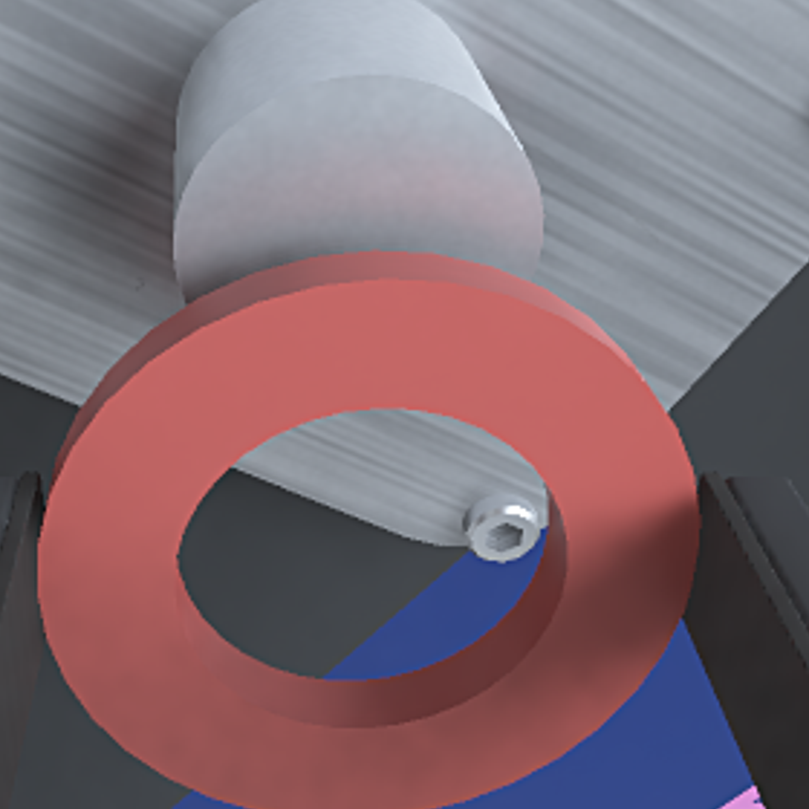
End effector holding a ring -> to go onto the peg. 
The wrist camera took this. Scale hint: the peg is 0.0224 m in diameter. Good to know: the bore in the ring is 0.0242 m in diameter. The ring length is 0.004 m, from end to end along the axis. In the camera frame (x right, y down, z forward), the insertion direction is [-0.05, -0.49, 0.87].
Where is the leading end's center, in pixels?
(362, 535)
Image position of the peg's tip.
(359, 246)
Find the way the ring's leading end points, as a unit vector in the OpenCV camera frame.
[-0.06, -0.38, 0.93]
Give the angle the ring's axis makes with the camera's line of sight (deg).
39
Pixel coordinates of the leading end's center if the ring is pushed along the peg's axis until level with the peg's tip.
(353, 480)
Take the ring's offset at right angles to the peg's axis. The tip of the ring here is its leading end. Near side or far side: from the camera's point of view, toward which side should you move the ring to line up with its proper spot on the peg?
Near side
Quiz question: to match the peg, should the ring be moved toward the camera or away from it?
Toward it
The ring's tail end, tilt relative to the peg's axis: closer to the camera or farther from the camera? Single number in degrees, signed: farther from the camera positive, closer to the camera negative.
-7
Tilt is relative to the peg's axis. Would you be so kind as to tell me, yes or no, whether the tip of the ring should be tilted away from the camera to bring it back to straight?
No
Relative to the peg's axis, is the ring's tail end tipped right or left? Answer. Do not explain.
Right
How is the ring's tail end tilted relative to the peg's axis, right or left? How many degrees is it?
2° right
